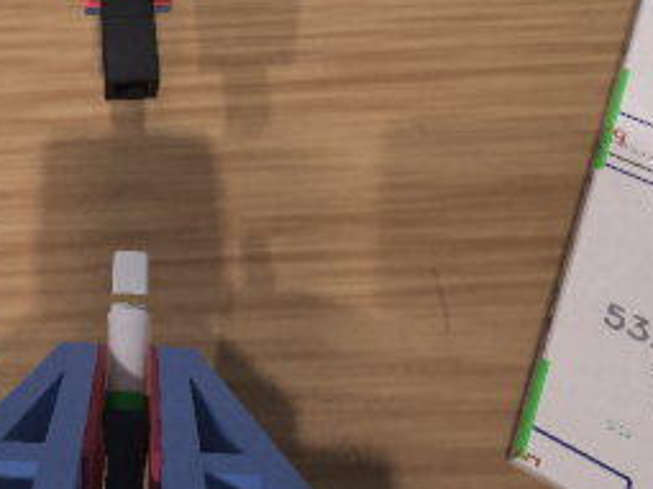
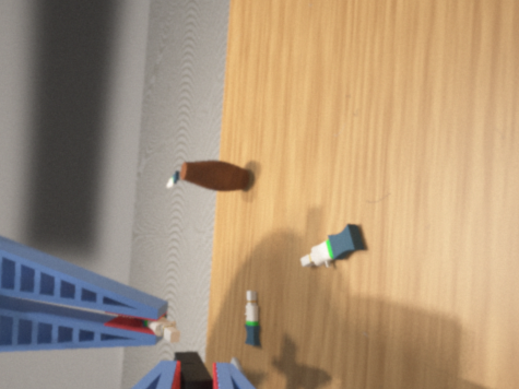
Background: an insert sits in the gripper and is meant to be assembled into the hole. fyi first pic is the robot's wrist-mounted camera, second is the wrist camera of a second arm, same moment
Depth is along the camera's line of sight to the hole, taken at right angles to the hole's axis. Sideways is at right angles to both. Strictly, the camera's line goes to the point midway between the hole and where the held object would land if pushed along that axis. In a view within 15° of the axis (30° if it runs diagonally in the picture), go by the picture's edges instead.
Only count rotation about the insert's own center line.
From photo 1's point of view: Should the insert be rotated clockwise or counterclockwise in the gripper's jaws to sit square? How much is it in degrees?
0 degrees
